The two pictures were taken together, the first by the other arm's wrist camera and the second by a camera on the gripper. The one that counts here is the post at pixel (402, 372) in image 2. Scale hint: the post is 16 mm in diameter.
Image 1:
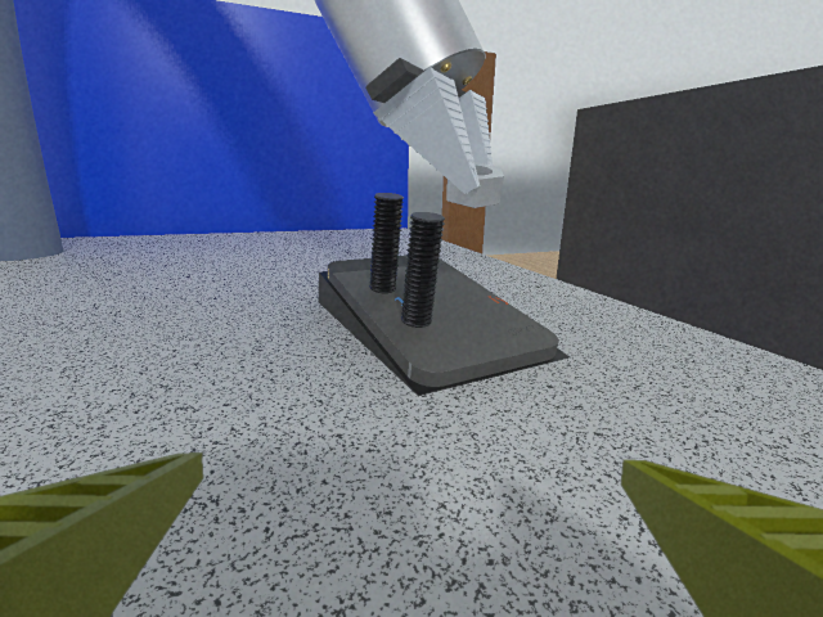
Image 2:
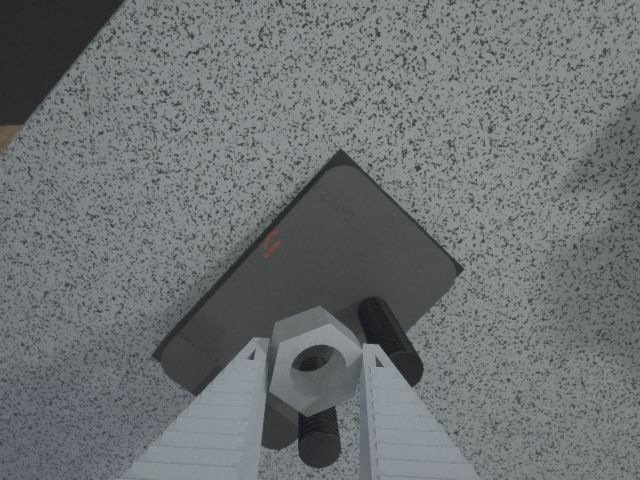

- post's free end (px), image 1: [427, 215]
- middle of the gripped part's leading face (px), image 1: [472, 197]
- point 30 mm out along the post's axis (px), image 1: [435, 144]
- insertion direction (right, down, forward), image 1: [-0.10, 0.89, 0.44]
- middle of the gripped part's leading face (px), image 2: [309, 348]
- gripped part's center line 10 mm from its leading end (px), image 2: [315, 364]
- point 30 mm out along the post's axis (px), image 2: [432, 434]
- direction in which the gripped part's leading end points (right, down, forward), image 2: [-0.21, -0.21, 0.96]
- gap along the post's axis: 5 mm
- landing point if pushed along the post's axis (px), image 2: [309, 340]
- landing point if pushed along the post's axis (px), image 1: [470, 207]
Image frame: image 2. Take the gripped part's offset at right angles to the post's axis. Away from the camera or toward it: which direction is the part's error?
Toward the camera.
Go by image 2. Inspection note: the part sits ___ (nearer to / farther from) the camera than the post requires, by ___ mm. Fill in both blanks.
Nearer to, 21 mm
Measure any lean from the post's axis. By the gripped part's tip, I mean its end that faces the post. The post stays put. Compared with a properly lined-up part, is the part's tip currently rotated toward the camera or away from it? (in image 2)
The tip is rotated 3° toward the camera.
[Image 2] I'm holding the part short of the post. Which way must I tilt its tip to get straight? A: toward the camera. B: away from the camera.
B
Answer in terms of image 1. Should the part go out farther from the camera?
No
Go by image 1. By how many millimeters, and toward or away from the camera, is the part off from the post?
28 mm away from the camera.
